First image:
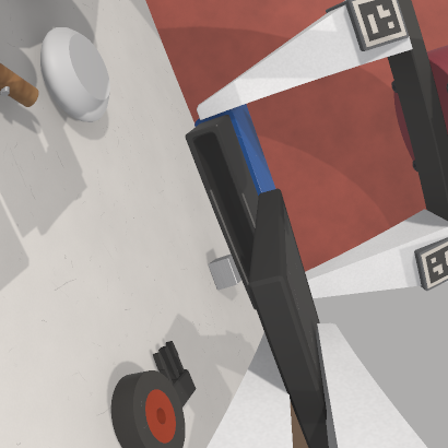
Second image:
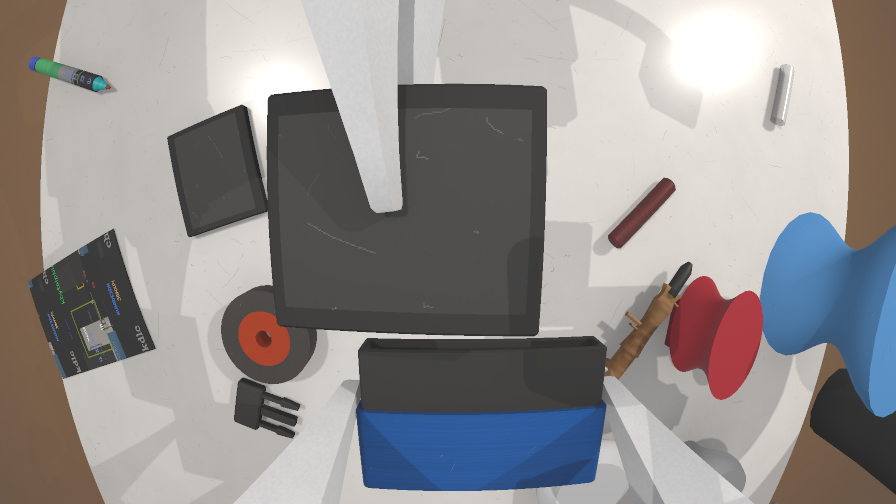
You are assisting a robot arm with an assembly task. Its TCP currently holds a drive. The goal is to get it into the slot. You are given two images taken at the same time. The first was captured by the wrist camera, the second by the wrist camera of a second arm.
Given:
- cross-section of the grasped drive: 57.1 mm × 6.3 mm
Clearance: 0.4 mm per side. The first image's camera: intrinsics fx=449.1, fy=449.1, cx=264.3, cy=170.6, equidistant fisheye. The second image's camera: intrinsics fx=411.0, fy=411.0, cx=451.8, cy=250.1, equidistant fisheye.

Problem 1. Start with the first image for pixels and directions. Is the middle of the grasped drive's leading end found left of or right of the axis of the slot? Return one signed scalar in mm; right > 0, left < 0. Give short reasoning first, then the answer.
Leading end at (296, 279), slot at (236, 225)
Gap along the axis ≈ 7.5 mm
Pushed straight in, it lands at (297, 266)
Its miss has a component of 69.1 px right
Scale that way ≈ 3.3 px/mm
Offset = 69.1 / 3.3 = 20.9 mm
=> +20.9
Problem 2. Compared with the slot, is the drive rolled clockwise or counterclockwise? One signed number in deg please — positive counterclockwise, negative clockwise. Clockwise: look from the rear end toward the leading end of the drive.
-2
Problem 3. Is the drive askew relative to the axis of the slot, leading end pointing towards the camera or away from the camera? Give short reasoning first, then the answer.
Leading end at (296, 279)
50 mm back along its center line: (305, 398)
If it were straight, that would be at (281, 404)
The difference has a component of 10.3 px towards the camera
At about 3.42 px/mm, that's 10.3 / 3.42 = 3.0 mm
Its rear end leans asin(3.0 / 50) = 3° that way, so its leading end points away from the camera
=> Away
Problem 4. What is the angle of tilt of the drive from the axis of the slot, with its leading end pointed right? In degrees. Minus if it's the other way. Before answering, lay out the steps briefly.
Leading end at (296, 279)
50 mm back along its center line: (305, 398)
If it were straight, that would be at (281, 404)
The difference has a component of 20.9 px right
At about 5.0 px/mm, that's 20.9 / 5.0 = 4.2 mm
Its rear end leans asin(4.2 / 50) = 5° that way, so its leading end points left
=> -5
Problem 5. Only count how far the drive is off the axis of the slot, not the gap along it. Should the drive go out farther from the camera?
No
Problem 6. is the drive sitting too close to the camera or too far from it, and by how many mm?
too far from the camera, 8.8 mm
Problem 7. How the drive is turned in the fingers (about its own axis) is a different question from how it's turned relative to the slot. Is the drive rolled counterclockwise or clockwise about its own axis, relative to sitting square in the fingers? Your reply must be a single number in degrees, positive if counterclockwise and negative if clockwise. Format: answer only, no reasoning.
+16
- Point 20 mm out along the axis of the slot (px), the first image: (223, 256)
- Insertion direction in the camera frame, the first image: [0.12, -0.30, 0.95]
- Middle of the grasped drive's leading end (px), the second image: (403, 329)
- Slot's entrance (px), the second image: (483, 344)
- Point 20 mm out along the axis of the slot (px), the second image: (484, 264)
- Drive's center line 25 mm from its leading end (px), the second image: (401, 212)
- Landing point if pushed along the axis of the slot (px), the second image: (404, 362)
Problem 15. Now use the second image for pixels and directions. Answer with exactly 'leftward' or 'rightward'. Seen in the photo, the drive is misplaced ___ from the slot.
leftward
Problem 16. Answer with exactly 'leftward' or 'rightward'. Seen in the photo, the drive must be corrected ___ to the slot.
rightward
